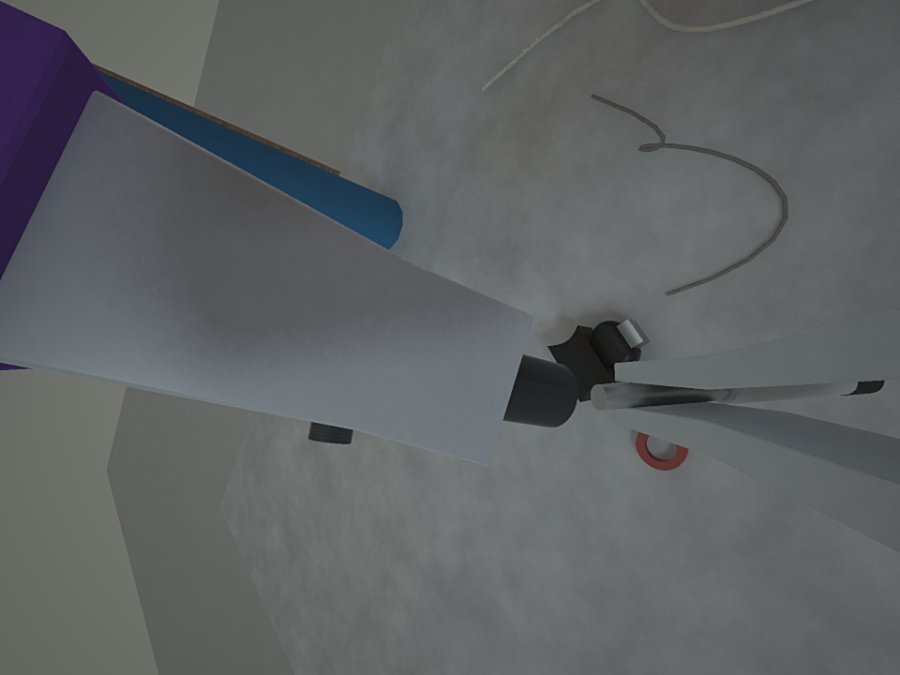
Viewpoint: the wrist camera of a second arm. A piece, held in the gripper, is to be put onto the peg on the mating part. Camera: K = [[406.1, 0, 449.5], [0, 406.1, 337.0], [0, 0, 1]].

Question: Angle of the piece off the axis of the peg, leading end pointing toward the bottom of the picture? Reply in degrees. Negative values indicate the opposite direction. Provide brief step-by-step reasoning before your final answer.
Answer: Leading end at [553, 395]
10 mm back along its center line: [515, 387]
If it were straight, that would be at [507, 398]
The difference has a component of 9.8 px toward the top of the picture
At about 5.3 px/mm, that's 9.8 / 5.3 = 1.8 mm
Its back end leans asin(1.8 / 10) = 10° that way, so its leading end points toward the bottom of the picture
Final answer: +10
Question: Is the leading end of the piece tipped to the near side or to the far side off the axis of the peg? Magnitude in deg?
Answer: 16° to the far side
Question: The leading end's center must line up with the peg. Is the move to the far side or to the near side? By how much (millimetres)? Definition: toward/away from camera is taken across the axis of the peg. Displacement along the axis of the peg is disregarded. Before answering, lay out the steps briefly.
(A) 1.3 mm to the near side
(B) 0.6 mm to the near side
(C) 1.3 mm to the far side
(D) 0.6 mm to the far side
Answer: Leading end at [553, 395], peg at [598, 397]
Gap along the axis ≈ 11.4 mm
Pushed straight on, it lands at [601, 392]
Its miss has a component of 3.9 px to the near side
Scale that way ≈ 3.0 px/mm
Offset = 3.9 / 3.0 = 1.3 mm
Final answer: C
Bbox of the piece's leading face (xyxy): [530, 363, 578, 427]
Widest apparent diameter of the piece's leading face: 64 px
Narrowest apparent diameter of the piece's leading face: 48 px
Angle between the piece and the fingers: 16°
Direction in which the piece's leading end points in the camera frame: [0.84, 0.22, 0.50]
